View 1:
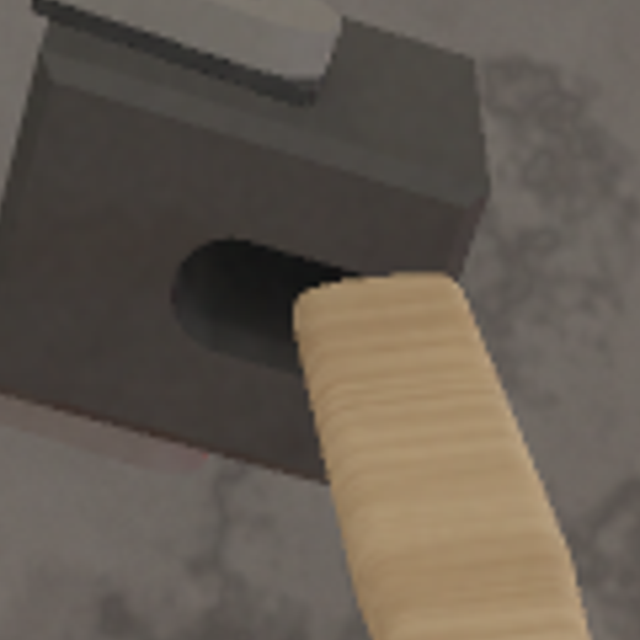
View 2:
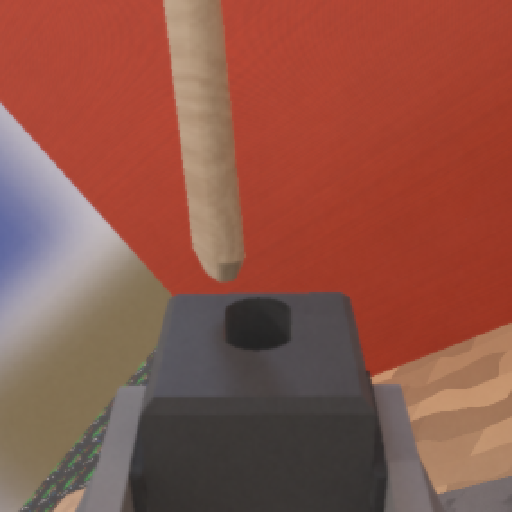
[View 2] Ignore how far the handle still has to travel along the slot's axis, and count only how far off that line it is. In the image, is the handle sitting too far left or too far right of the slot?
Left

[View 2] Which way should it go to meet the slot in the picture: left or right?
Right

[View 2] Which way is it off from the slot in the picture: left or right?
Left

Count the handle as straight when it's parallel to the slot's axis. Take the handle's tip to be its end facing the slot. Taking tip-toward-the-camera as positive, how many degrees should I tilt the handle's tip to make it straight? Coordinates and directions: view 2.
-5 degrees

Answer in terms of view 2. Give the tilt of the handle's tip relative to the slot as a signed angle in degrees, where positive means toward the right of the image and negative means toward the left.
+4°

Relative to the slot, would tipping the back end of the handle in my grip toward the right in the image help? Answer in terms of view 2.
Yes

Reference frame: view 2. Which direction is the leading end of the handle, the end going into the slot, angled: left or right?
right

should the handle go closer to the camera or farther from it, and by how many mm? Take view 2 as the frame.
closer to the camera, 6.9 mm

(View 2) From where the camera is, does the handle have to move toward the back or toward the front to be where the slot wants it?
front
